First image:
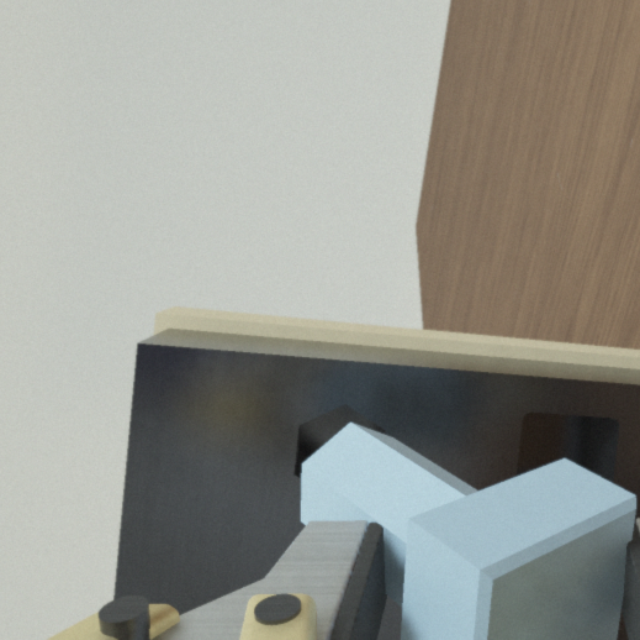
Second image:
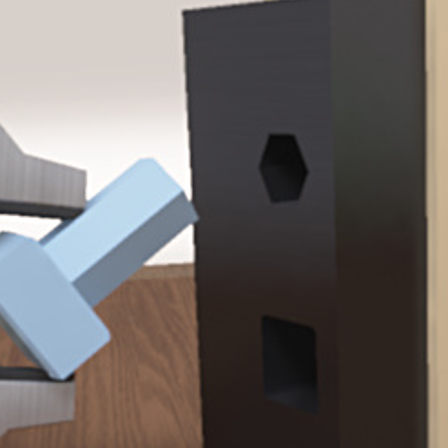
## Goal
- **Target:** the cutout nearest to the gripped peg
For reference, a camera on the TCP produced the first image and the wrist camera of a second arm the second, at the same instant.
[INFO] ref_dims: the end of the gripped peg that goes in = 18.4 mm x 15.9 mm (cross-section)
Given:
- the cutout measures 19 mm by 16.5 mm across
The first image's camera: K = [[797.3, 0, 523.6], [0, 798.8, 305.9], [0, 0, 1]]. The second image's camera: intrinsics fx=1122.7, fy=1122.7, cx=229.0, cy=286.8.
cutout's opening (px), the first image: x=340, y=452
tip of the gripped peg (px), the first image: x=348, y=477
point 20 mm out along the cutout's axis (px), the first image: x=340, y=481
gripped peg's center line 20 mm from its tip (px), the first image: x=429, y=537
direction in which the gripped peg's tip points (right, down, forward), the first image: [-0.70, -0.26, 0.67]
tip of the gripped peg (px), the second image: x=169, y=187
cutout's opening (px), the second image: x=282, y=169
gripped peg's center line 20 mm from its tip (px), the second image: x=96, y=247
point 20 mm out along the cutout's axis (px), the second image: x=210, y=177
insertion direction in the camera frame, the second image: [0.82, -0.15, 0.56]
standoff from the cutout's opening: 34 mm
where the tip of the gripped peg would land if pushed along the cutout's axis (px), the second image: x=295, y=173
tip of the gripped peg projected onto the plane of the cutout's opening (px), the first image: x=346, y=429
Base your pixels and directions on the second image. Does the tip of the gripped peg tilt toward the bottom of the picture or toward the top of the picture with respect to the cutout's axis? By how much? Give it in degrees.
31.7° up
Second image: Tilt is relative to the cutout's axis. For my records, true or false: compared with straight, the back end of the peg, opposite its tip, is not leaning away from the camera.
False
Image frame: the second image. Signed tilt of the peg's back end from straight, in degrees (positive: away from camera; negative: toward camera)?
+14.4°
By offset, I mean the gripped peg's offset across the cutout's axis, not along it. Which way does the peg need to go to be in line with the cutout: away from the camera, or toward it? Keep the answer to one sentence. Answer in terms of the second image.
It needs to go away from the camera.
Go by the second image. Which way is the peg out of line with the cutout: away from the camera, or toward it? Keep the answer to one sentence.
It is out of line toward the camera.
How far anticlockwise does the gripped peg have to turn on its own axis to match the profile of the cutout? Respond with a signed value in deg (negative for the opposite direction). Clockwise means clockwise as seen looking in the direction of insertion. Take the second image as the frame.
-7.5
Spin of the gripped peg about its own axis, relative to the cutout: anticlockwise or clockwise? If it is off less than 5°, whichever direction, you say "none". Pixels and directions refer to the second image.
anticlockwise
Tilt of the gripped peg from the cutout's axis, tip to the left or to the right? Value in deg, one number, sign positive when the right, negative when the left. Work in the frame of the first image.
-31.8
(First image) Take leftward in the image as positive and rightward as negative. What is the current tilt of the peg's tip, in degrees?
31.8°
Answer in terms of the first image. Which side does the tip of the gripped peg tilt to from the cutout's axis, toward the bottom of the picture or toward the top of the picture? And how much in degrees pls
12.1° up
